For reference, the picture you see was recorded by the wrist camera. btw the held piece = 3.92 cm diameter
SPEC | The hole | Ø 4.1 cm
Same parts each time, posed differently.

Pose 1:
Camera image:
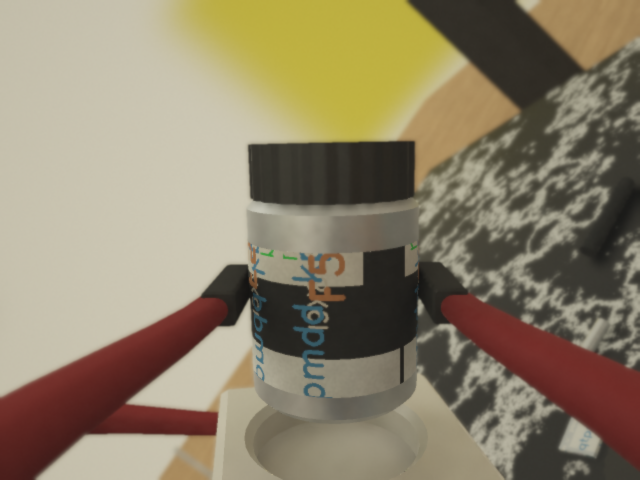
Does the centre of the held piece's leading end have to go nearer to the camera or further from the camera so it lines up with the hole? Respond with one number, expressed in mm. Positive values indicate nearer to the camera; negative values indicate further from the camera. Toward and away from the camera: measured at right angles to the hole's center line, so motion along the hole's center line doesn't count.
0.0
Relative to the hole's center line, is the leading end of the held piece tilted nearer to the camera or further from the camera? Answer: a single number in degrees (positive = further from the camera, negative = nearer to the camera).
0

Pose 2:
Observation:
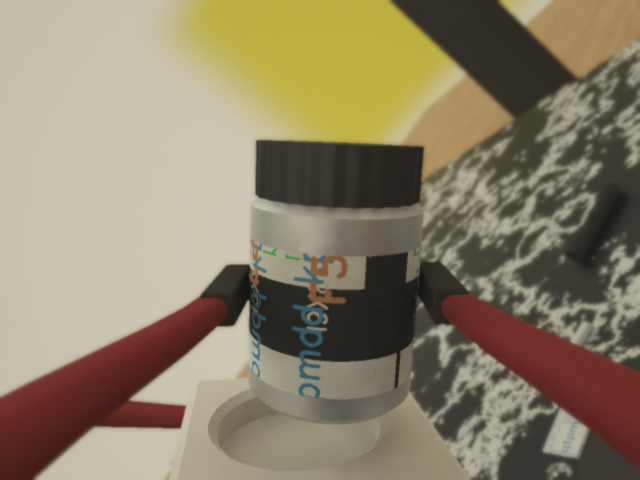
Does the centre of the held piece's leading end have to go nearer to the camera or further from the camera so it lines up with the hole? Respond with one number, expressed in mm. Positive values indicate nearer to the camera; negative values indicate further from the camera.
-2.3
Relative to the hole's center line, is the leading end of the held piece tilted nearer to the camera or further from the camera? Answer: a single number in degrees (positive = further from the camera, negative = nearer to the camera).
3

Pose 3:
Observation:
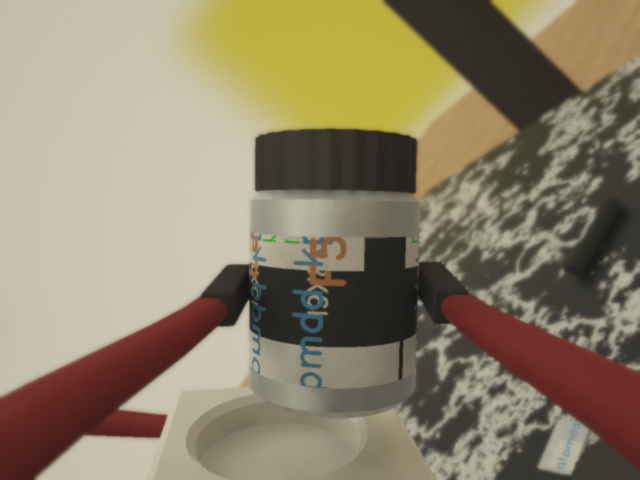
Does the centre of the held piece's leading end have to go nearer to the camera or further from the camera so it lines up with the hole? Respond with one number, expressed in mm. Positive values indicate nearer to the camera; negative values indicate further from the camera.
-5.2
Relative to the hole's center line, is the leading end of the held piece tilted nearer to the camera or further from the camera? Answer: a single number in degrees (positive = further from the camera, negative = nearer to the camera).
-4

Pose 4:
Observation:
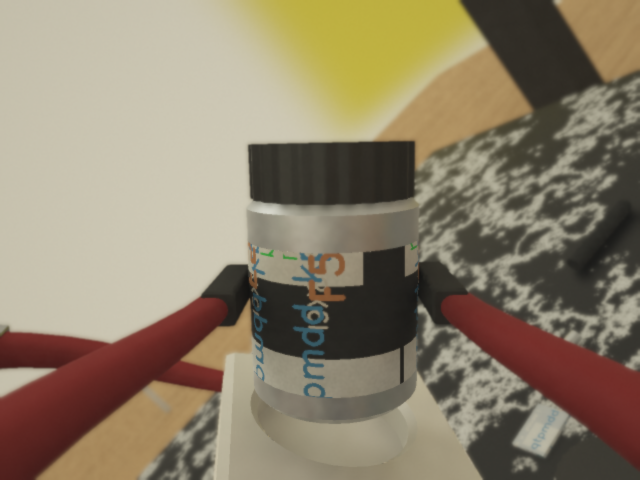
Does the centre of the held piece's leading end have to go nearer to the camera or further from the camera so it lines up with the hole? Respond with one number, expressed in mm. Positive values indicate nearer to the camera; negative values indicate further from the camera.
-9.8
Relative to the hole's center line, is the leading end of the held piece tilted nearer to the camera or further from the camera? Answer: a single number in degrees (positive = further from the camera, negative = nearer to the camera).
-3

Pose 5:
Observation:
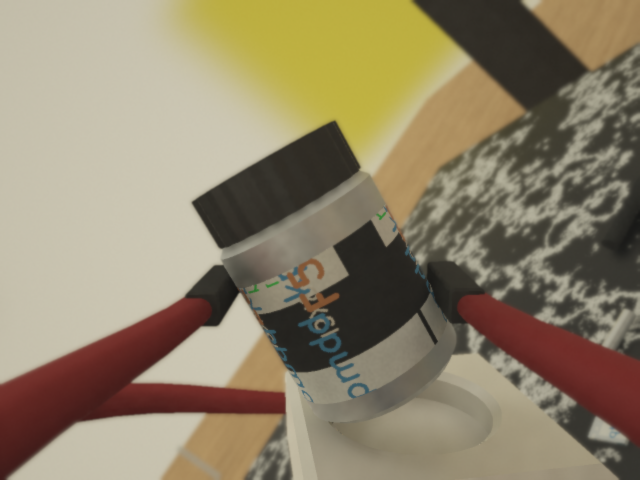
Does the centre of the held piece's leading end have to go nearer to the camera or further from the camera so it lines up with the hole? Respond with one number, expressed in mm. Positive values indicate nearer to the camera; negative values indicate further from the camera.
-5.5

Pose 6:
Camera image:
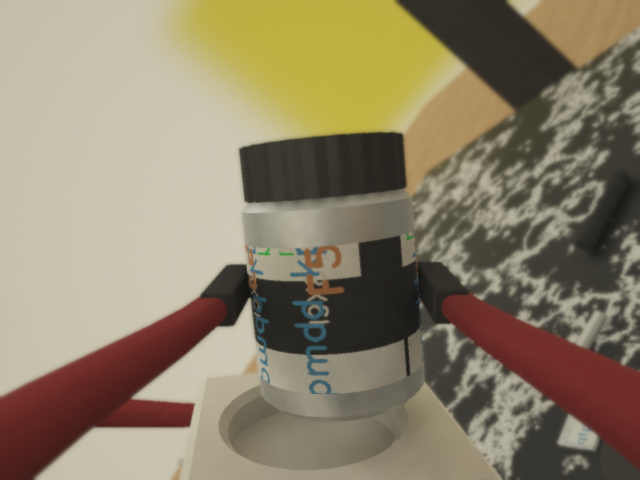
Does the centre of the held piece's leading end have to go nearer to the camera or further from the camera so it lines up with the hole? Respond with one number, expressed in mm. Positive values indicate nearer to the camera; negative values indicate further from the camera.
1.4
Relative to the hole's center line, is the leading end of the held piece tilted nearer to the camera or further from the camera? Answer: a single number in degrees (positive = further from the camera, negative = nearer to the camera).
-2

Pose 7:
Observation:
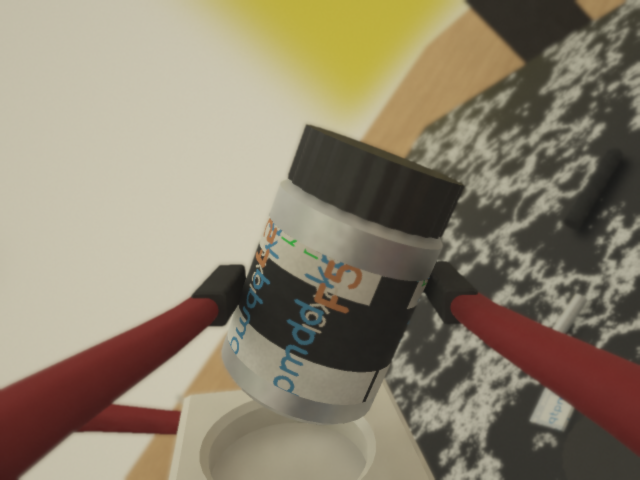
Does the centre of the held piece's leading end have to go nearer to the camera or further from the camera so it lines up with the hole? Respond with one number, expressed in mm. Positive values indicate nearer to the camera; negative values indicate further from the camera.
-0.3

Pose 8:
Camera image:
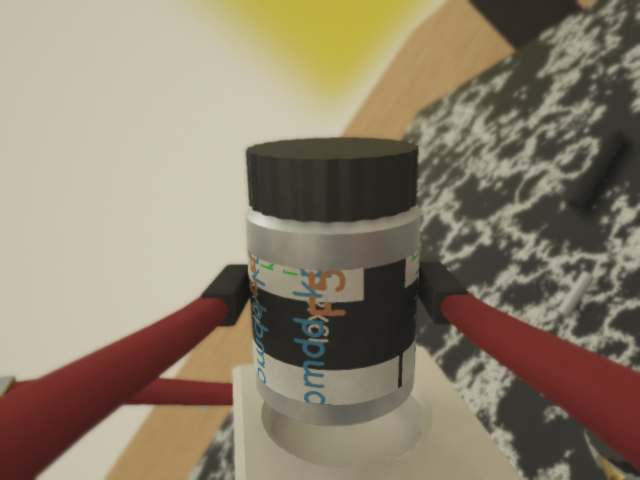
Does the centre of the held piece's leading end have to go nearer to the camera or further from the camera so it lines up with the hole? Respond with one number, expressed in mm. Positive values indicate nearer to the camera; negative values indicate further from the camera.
-4.6
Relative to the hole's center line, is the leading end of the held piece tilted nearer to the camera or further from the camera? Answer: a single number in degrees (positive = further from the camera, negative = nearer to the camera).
0
